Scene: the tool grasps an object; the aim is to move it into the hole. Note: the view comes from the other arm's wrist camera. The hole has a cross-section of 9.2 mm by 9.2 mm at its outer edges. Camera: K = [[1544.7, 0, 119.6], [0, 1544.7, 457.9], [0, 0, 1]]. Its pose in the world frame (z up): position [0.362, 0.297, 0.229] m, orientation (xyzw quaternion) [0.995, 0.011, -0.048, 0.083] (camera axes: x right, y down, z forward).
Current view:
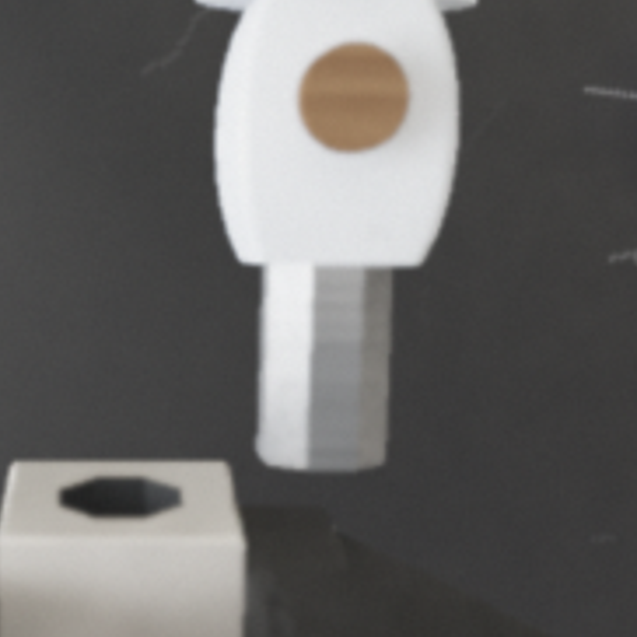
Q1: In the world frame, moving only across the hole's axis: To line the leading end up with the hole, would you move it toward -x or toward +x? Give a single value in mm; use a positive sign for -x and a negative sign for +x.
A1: 14.7
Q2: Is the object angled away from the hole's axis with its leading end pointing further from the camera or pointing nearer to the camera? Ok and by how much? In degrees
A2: 9.7° nearer
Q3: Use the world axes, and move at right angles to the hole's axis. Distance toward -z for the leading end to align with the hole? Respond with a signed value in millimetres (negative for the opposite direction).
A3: -1.9
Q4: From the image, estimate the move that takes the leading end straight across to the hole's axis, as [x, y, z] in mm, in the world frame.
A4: [-14.7, -0.3, 1.9]
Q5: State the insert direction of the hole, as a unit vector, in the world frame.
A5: [0.00, -0.99, -0.15]
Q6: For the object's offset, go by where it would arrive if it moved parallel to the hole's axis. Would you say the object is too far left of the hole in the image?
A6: No
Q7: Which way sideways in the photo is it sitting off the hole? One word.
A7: right
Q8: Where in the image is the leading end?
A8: [320, 461]
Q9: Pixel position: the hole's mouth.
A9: [120, 497]
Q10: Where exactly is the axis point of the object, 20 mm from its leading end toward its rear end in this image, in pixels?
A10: [329, 185]
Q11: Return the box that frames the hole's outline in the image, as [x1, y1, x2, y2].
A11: [57, 476, 183, 518]
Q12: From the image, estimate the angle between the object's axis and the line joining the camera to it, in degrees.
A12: 81.4
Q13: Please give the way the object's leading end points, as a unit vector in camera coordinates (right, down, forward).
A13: [-0.01, 0.99, 0.15]
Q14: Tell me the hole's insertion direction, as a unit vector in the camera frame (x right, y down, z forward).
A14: [0.00, 0.95, 0.31]
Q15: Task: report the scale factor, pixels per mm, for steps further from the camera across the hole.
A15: 4.6
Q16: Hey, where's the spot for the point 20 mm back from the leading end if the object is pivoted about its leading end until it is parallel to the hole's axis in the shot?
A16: [332, 188]
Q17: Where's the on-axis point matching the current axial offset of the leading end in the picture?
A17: [120, 463]
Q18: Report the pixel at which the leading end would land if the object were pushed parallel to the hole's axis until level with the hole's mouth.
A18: [318, 494]
